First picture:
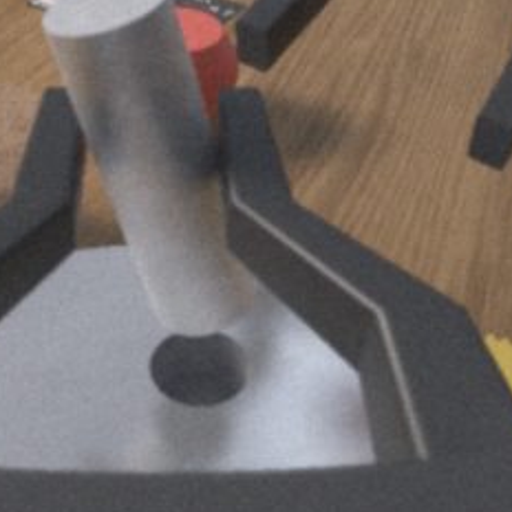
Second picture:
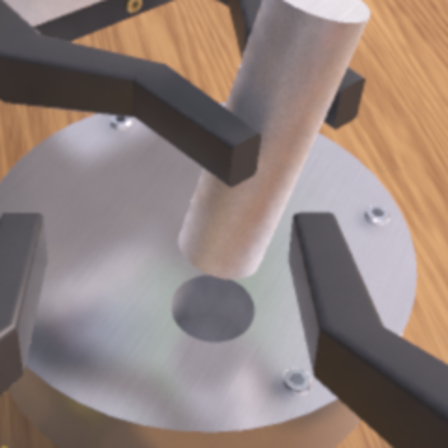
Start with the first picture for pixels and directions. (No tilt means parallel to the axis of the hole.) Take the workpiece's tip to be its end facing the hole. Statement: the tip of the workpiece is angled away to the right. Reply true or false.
true
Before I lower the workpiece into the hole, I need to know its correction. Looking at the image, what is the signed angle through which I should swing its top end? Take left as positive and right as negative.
-16°
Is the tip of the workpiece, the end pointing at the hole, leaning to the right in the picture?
Yes
